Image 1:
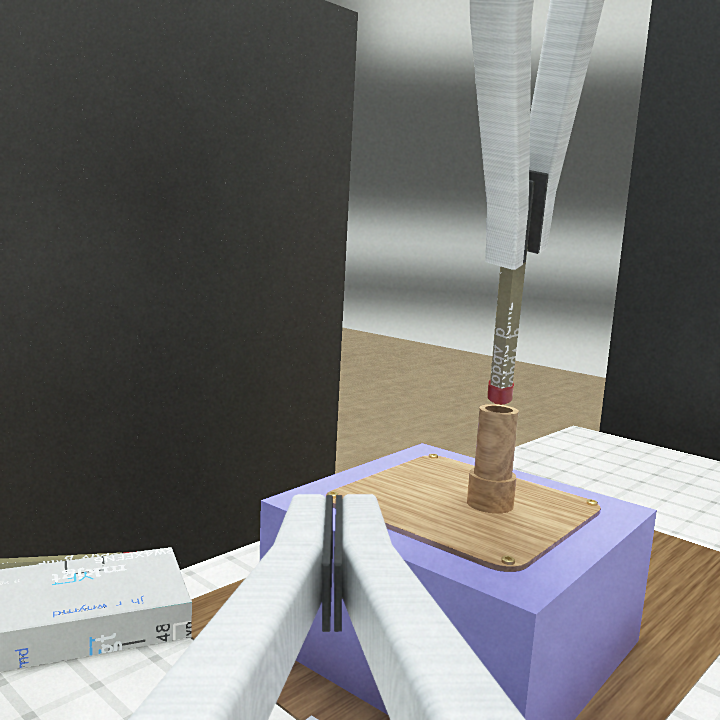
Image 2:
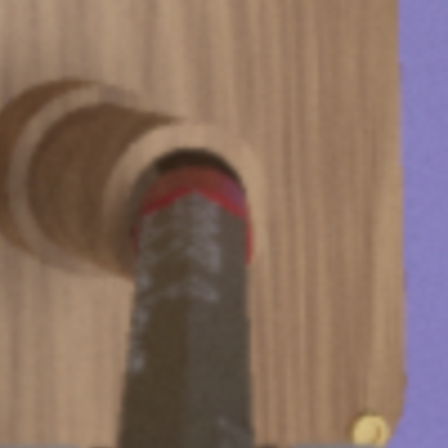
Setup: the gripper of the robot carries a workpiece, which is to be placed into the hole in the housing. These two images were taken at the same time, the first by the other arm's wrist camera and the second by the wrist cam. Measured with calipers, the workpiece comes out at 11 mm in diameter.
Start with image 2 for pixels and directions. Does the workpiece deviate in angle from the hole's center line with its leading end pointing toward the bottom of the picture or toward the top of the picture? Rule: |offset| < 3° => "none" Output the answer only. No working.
up
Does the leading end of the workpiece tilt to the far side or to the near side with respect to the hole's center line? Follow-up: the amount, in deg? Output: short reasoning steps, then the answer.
Leading end at (194, 219)
50 mm back along its center line: (187, 412)
If it were straight, that would be at (401, 289)
The difference has a component of 147.9 px to the near side
At about 12.37 px/mm, that's 147.9 / 12.37 = 12.0 mm
Its rear end leans asin(12.0 / 50) = 14° that way, so its leading end points to the far side
So: 14° to the far side
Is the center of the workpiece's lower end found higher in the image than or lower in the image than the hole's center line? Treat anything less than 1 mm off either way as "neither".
neither
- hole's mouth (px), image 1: (499, 409)
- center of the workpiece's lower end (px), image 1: (499, 398)
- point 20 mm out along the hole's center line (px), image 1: (503, 365)
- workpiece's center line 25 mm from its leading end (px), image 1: (504, 350)
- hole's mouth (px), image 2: (188, 210)
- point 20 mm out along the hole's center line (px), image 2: (257, 232)
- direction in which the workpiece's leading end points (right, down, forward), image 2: [-0.02, -0.20, 0.98]
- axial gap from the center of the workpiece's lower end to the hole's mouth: 5.0 mm
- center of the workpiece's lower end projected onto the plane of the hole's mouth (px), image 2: (178, 214)
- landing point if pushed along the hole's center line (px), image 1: (498, 409)
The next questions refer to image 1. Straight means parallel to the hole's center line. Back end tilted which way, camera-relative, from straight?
Toward the camera.
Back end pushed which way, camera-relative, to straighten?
Away from the camera.
